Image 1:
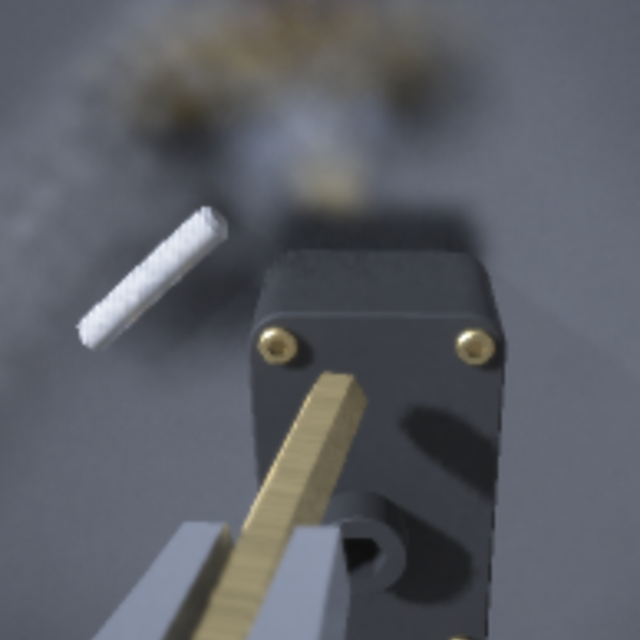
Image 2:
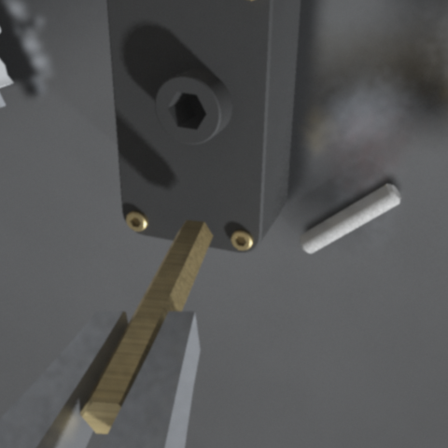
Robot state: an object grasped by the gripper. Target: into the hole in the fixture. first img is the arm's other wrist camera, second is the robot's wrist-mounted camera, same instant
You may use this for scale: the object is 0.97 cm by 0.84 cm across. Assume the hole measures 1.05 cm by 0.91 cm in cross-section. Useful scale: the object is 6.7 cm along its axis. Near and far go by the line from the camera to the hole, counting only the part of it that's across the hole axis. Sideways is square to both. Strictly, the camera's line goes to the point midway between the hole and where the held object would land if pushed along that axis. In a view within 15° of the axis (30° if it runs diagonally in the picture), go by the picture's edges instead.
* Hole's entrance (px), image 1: [358, 558]
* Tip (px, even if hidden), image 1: [339, 395]
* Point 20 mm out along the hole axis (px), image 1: [359, 634]
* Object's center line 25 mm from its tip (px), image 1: [301, 480]
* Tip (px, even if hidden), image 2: [195, 233]
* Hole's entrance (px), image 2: [187, 111]
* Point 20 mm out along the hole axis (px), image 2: [149, 132]
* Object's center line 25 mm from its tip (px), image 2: [172, 282]
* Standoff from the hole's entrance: 1.1 mm
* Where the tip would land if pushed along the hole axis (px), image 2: [197, 231]
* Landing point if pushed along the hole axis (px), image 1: [339, 392]
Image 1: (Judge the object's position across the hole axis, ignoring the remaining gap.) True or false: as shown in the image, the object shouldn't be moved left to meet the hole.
True
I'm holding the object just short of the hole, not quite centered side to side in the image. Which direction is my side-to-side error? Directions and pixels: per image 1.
Leftward.
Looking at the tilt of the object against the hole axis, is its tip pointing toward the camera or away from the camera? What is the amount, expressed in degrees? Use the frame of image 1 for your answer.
0.0°
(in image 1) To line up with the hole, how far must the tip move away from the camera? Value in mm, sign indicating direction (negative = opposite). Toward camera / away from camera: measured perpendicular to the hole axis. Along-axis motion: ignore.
+33.8
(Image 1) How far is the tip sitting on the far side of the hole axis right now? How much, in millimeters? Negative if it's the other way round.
-33.8
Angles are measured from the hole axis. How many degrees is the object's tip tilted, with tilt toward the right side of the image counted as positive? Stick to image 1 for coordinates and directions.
10.6°
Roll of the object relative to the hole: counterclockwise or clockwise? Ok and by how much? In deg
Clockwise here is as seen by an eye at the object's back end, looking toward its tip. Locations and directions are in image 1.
0.7° clockwise
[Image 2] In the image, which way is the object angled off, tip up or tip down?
Tip up
